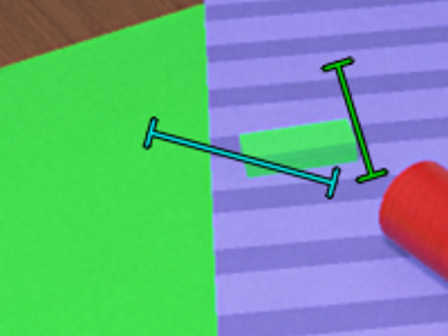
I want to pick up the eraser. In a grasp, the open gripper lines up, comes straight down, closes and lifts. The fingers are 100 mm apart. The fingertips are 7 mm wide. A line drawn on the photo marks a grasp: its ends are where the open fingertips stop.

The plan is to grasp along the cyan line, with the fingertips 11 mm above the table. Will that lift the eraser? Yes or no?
No
